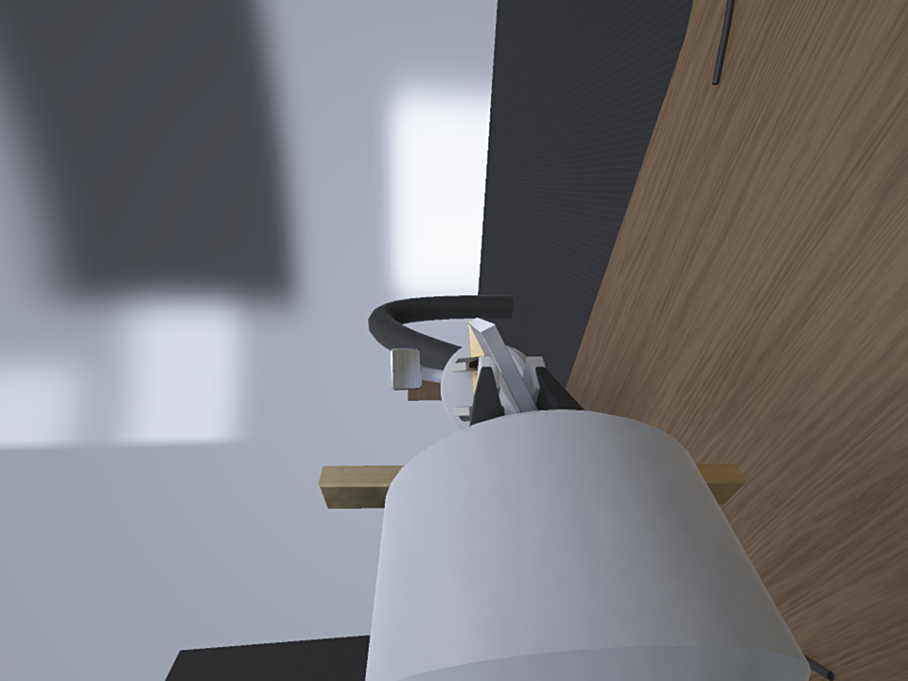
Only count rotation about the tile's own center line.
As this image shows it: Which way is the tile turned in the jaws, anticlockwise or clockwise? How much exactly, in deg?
28° anticlockwise
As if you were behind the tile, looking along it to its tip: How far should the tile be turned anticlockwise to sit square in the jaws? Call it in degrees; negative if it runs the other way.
-28
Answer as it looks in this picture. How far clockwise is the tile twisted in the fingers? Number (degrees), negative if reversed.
-28
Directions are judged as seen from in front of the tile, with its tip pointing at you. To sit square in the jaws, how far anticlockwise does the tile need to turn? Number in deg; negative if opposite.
28
